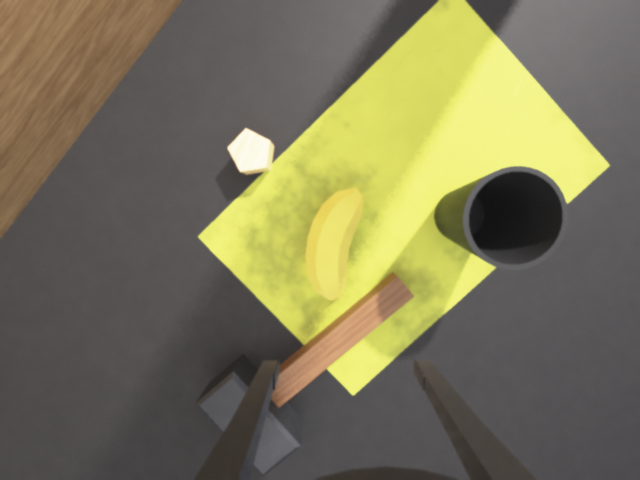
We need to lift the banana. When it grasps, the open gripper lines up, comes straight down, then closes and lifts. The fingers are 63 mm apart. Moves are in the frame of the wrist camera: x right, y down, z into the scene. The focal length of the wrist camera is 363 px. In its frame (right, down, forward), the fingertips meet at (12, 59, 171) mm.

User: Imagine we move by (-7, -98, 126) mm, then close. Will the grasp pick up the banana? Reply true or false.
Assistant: false

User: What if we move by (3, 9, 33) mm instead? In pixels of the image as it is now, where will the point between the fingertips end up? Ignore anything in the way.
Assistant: (347, 362)

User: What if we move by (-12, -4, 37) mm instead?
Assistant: (319, 336)

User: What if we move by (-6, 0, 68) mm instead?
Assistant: (329, 330)

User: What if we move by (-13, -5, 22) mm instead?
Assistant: (319, 342)
